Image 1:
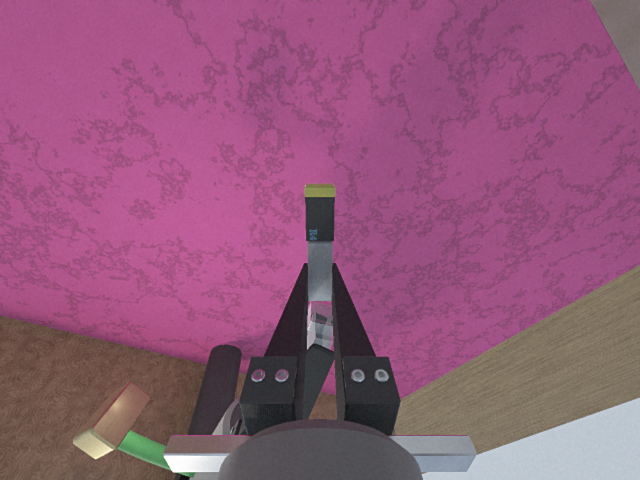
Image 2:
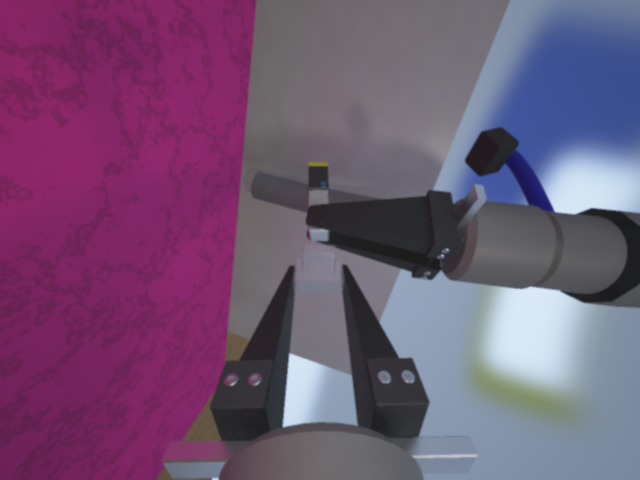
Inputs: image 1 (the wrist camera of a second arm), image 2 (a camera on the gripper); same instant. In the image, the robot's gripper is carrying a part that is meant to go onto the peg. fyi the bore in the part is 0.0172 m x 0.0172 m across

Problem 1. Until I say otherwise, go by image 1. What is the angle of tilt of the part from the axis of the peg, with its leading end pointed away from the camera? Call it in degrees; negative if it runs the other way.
-1
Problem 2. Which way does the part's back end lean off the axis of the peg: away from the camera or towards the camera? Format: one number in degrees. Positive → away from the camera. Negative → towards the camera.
1
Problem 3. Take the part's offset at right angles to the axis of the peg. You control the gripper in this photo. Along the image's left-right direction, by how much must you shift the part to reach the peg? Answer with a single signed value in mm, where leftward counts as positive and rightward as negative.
+5.1 mm
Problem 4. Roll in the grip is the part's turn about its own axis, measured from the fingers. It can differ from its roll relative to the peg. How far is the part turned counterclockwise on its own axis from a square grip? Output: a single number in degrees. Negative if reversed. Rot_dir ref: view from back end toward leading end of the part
-2
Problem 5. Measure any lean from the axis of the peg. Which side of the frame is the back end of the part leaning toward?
Left
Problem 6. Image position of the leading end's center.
(327, 314)
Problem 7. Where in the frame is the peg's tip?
(320, 296)
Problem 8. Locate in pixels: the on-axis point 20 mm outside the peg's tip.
(320, 319)
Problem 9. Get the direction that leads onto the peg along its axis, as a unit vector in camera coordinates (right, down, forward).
[0.00, -0.95, -0.32]
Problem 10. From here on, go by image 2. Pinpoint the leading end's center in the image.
(318, 256)
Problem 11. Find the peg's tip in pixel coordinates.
(319, 236)
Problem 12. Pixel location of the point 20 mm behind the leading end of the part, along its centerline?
(318, 276)
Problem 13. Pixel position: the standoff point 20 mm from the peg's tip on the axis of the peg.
(319, 259)
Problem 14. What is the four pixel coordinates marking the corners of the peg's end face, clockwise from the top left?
(310, 232), (327, 231), (327, 241), (311, 241)
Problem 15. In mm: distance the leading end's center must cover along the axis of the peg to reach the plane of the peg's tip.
15.3 mm
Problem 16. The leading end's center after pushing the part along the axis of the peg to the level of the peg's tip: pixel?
(318, 240)
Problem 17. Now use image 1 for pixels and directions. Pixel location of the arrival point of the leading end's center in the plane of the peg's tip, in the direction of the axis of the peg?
(327, 295)
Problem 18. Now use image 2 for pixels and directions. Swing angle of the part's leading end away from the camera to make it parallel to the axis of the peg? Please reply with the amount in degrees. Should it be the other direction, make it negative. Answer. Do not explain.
-17
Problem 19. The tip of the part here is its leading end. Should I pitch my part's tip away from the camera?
No.
